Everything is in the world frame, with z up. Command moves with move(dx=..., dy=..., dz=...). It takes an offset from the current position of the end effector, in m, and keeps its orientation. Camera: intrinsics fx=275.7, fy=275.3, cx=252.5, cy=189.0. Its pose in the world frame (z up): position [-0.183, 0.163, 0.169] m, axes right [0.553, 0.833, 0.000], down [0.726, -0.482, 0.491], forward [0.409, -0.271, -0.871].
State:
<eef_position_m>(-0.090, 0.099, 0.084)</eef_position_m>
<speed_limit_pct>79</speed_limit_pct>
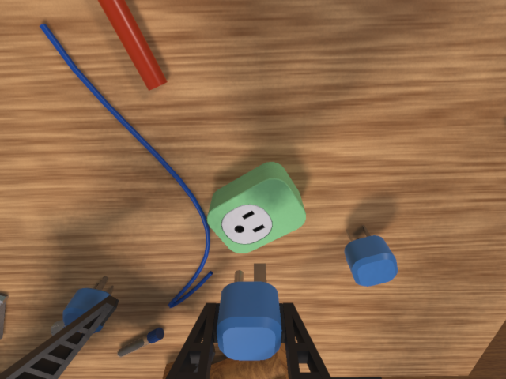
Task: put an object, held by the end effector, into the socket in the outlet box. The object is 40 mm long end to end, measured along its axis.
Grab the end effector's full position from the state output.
(-0.090, 0.099, 0.084)

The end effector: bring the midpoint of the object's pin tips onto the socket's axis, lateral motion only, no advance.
move(dx=-0.005, dy=0.000, dz=0.000)

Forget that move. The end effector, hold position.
move(dx=0.000, dy=0.000, dz=0.000)
